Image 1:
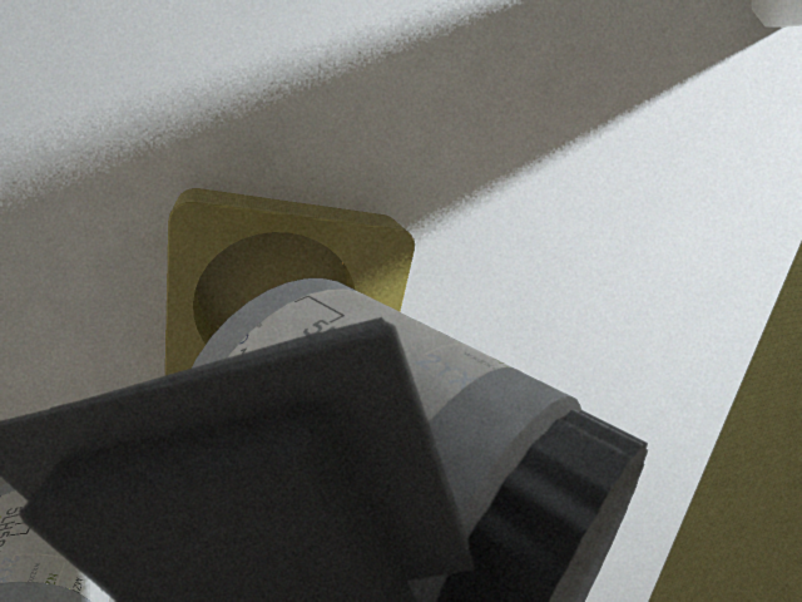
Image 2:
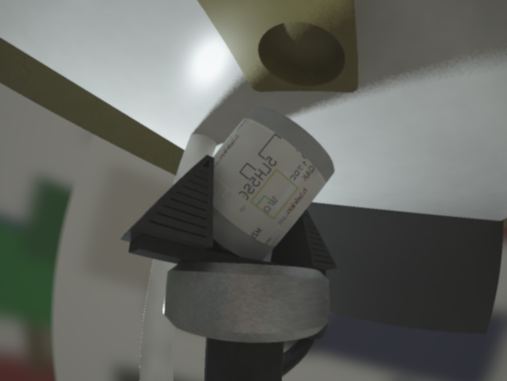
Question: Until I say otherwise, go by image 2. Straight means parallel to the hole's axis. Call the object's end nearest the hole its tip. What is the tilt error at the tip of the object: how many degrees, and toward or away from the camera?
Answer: 13° toward the camera
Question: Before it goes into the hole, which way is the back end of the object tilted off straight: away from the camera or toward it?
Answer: The back end is tilted 13° away from the camera.
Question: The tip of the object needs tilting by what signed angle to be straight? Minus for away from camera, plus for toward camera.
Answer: -13°
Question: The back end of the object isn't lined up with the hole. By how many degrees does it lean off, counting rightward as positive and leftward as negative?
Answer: -26°
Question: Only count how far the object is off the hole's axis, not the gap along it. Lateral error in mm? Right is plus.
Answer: 6 mm
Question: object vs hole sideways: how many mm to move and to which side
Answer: 6 mm, left
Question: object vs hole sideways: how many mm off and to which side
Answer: 6 mm, right
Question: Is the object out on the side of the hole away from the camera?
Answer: Yes
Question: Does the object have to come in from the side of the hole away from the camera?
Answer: Yes
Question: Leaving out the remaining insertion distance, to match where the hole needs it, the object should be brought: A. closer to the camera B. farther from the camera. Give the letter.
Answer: A
